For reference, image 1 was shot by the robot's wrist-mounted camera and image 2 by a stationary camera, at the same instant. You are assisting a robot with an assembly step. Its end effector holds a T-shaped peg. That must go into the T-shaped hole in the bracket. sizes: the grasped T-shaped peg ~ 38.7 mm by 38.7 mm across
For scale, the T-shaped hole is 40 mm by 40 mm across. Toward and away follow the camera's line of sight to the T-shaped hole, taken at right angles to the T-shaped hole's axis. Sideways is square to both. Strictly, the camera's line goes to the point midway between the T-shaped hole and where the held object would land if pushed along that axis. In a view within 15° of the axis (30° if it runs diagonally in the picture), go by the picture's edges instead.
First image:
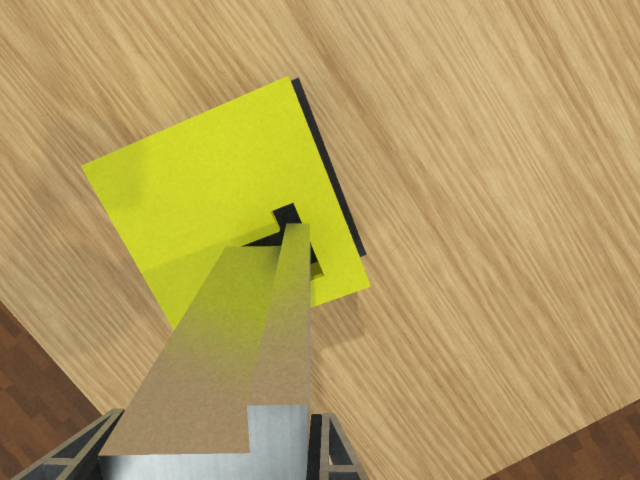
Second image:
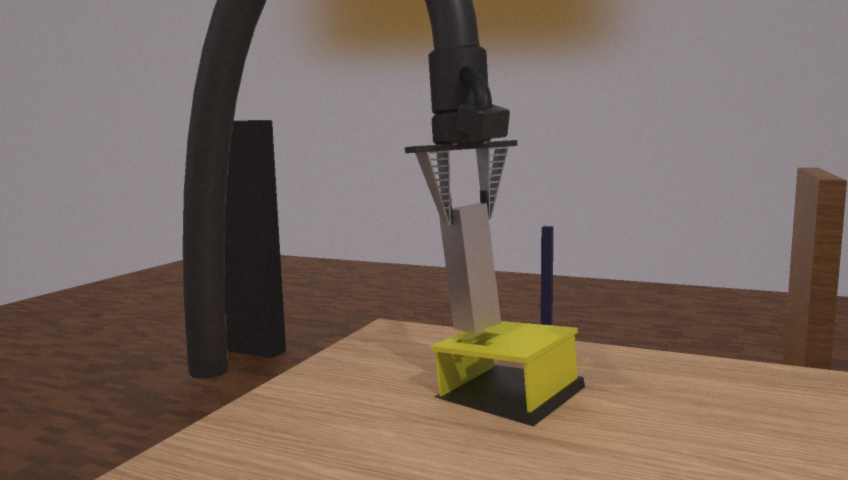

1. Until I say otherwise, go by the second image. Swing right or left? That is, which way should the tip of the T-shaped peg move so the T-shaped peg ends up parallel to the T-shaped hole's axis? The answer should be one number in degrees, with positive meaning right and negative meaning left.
-2.1
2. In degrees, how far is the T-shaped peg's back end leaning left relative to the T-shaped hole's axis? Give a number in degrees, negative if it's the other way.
2.1
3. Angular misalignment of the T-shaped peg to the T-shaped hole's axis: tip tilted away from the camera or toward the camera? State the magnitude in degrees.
away, 0.9°
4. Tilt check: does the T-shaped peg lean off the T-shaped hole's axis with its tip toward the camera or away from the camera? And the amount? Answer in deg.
away, 0.9°
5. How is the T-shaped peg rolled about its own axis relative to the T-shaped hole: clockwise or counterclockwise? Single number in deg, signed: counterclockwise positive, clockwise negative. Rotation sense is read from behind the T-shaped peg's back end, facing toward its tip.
-21.8
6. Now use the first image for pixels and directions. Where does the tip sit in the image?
(268, 263)
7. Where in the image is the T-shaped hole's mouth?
(271, 254)
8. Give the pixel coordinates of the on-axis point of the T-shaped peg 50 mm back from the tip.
(254, 314)
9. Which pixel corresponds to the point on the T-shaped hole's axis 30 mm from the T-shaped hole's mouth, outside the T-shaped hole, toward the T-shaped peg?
(262, 277)
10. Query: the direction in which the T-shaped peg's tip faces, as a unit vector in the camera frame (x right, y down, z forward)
[-0.02, -0.32, 0.95]
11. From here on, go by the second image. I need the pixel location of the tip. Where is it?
(480, 326)
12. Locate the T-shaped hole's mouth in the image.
(481, 338)
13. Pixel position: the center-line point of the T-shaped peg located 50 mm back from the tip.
(474, 277)
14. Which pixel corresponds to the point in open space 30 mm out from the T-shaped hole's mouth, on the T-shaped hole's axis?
(479, 309)
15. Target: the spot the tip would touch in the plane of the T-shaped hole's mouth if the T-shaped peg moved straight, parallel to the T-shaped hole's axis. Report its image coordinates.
(481, 338)
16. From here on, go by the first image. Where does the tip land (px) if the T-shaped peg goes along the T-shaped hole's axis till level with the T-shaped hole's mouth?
(272, 255)
